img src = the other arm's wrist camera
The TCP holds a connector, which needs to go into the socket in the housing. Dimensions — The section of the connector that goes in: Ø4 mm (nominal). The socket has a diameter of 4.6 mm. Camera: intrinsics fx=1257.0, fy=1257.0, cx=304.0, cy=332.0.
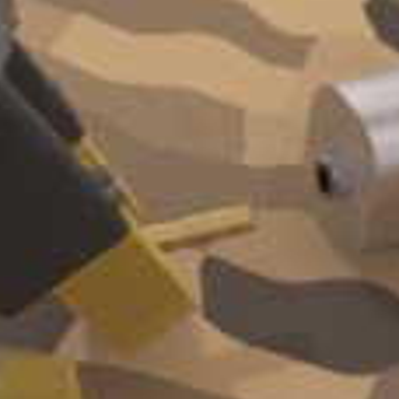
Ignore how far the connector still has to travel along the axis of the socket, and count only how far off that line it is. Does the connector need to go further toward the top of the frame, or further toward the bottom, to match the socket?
Further toward the top
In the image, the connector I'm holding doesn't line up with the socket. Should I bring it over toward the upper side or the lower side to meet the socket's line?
upper
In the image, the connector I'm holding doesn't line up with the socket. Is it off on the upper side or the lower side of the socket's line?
lower
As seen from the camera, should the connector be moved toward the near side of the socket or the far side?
far
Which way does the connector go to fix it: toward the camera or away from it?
Away from the camera, 1.9 mm.
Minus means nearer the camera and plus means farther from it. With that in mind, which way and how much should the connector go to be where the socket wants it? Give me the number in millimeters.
+1.9 mm
